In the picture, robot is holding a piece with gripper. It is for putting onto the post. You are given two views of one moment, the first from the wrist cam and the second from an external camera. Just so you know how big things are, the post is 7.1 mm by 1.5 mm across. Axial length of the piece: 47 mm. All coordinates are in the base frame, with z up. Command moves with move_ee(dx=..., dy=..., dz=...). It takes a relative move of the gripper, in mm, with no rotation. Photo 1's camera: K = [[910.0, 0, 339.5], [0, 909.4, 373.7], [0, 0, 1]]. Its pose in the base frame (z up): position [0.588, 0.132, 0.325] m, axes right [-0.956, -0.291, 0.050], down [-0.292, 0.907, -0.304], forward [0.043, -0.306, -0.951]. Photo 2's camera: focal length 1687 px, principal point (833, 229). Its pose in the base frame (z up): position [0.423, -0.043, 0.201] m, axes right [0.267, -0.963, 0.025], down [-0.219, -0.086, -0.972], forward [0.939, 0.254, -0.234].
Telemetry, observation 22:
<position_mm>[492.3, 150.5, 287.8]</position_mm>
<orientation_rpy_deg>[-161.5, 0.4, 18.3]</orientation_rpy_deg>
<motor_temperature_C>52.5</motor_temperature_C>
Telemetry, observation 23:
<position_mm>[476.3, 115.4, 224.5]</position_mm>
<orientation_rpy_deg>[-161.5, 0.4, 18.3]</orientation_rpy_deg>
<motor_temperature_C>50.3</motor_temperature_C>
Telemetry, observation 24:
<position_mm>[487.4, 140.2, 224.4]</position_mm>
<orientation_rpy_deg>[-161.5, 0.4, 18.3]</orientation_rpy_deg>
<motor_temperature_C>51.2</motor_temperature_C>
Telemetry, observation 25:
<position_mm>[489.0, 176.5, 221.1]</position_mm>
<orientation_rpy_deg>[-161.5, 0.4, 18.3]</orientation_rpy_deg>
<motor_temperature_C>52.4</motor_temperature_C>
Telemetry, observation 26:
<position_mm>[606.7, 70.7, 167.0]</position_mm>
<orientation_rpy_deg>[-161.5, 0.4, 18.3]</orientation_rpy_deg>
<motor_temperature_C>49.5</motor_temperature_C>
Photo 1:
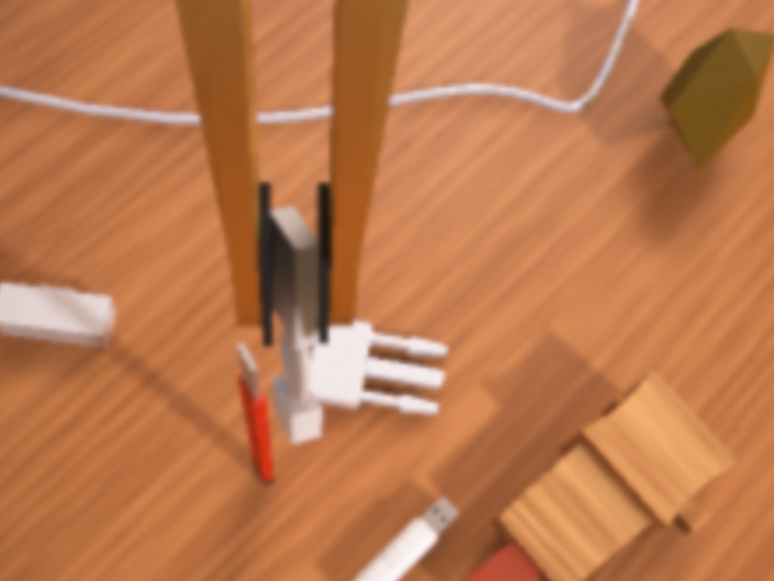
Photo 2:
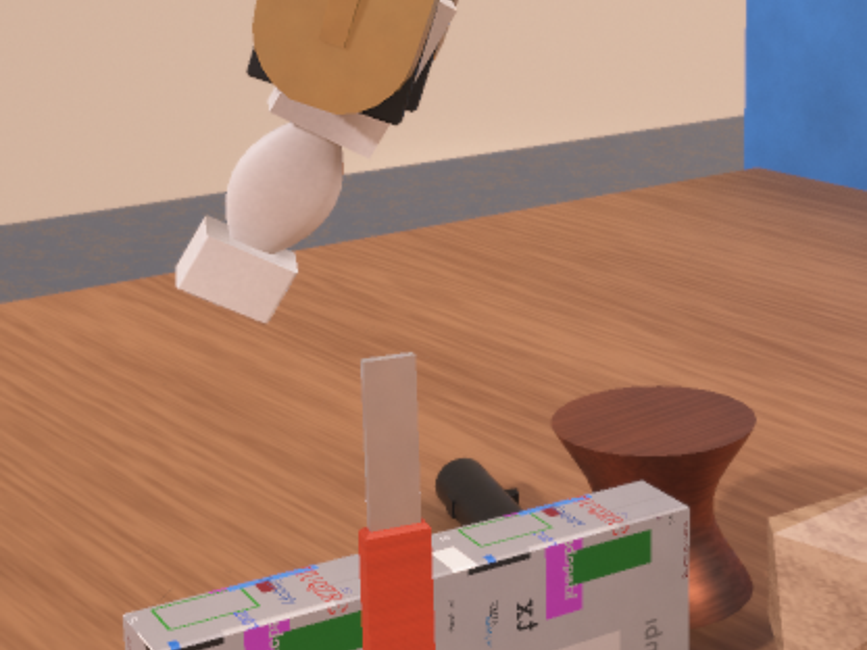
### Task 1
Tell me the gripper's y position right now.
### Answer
70.7 mm

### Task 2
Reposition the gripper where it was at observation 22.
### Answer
move_ee(dx=-114.4, dy=79.8, dz=120.8)

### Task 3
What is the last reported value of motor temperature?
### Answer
49.5 C

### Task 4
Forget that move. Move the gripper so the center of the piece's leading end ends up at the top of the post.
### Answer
move_ee(dx=16.1, dy=-14.0, dz=-11.3)
